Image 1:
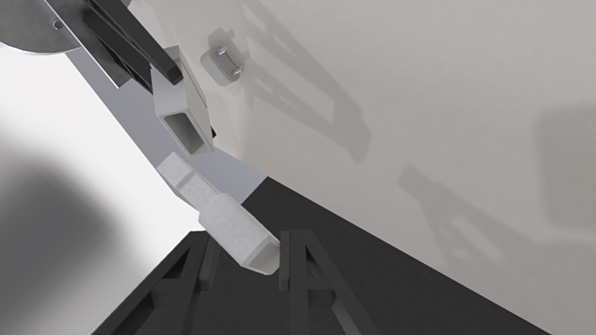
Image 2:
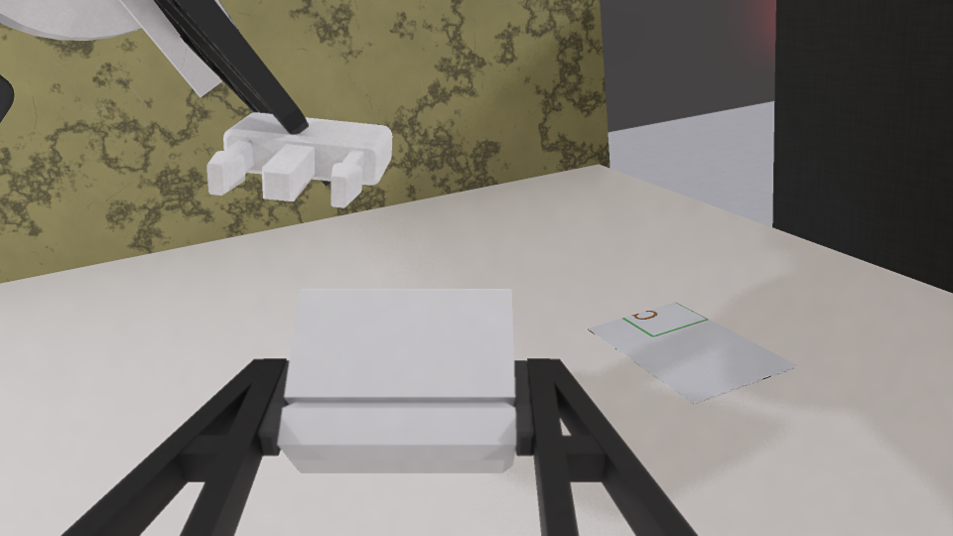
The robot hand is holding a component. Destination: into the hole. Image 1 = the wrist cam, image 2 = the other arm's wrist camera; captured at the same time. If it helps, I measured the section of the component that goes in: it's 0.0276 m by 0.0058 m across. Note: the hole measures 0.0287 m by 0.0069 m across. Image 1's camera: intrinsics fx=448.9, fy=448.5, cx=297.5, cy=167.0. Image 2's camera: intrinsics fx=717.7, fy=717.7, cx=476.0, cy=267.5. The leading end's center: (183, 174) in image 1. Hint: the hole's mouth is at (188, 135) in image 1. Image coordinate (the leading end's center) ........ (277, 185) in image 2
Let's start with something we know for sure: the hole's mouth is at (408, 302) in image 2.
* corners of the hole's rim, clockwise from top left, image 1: (162, 117), (184, 111), (209, 151), (191, 155)
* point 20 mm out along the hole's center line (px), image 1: (195, 190)
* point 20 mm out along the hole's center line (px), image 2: (414, 198)
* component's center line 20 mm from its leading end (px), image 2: (306, 153)
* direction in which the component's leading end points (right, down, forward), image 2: [-0.05, 0.43, -0.90]
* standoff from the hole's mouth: 25.5 mm
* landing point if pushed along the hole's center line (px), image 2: (254, 313)
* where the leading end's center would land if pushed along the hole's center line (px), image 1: (173, 92)
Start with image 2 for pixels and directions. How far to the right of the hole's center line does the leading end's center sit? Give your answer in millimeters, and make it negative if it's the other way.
-23.5
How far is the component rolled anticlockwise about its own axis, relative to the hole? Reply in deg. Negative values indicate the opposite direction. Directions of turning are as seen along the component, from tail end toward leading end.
4
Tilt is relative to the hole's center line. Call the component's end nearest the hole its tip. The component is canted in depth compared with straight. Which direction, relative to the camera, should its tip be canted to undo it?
Away from the camera
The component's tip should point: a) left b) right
b
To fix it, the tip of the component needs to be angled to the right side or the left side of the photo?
It needs to be angled to the right side.
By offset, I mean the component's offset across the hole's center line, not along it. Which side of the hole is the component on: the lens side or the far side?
the far side
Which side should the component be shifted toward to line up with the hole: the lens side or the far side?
the lens side
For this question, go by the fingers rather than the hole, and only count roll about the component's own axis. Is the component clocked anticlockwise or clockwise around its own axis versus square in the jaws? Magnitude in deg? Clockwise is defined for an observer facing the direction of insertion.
10° anticlockwise
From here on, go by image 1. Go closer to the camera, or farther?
Farther.
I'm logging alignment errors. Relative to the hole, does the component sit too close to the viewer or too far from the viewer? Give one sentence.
It sits too close to the viewer.
